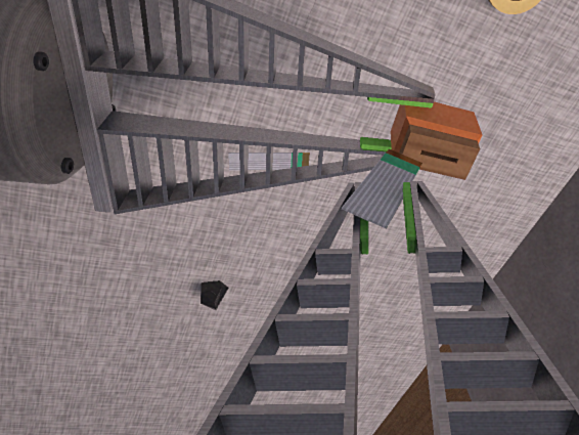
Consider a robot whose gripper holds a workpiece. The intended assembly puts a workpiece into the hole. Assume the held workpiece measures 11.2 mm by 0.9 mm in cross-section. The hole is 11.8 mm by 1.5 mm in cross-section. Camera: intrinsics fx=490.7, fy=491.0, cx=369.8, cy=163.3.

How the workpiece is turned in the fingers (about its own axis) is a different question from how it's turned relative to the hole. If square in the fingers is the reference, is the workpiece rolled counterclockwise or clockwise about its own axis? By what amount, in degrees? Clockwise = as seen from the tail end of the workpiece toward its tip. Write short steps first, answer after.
Across its tip, its midline runs from [388, 149] to [422, 164]
Square in the fingers, that would run from [387, 155] to [423, 158]
So it's rolled about 20° clockwise
Answer: Clockwise, 20°
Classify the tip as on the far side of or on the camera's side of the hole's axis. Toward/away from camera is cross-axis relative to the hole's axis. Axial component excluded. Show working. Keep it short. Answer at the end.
Tip at [405, 156], hole at [439, 157]
Gap along the axis ≈ 3.0 mm
Pushed straight in, it lands at [404, 151]
Its miss has a component of 10.7 px towards the camera
Scale that way ≈ 2.68 px/mm
Offset = 10.7 / 2.68 = 4.0 mm
Answer: Camera's side
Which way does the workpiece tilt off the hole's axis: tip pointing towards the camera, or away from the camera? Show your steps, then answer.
Tip at [405, 156]
30 mm back along its center line: [379, 195]
If it were straight, that would be at [411, 222]
The difference has a component of 26.3 px towards the camera
At about 3.1 px/mm, that's 26.3 / 3.1 = 8.5 mm
Its tail end leans asin(8.5 / 30) = 16° that way, so its tip points away from the camera
Answer: Away
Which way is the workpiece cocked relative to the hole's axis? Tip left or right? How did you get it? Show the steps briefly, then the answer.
Tip at [405, 156]
30 mm back along its center line: [379, 195]
If it were straight, that would be at [411, 222]
The difference has a component of 27.1 px left
At about 3.97 px/mm, that's 27.1 / 3.97 = 6.8 mm
Its tail end leans asin(6.8 / 30) = 13° that way, so its tip points right
Answer: Right
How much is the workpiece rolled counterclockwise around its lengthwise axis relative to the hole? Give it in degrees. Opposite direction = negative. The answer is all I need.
-1
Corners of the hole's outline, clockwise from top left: [421, 150], [457, 159], [455, 163], [420, 154]
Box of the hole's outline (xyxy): [420, 150, 457, 163]
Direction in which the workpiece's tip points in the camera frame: [0.28, -0.33, 0.90]
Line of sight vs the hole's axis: 34°
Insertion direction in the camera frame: [0.00, -0.56, 0.83]
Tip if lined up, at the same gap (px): [440, 162]
